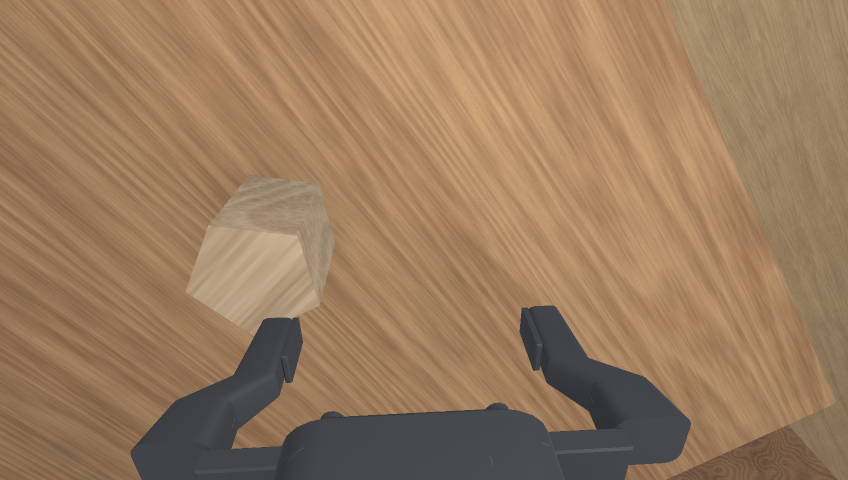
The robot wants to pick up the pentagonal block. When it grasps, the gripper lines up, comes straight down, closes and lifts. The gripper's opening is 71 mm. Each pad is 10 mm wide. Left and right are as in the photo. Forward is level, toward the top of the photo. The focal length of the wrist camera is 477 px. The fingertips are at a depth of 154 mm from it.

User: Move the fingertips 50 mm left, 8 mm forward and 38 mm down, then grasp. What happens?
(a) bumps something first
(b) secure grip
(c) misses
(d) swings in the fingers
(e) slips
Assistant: b

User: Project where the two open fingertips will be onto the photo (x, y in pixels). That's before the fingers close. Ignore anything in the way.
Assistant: [184, 253] and [372, 246]

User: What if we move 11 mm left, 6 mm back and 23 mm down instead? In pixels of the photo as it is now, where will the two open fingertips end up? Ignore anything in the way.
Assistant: [283, 304] and [474, 296]

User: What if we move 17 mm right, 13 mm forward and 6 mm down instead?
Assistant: [353, 283] and [571, 274]
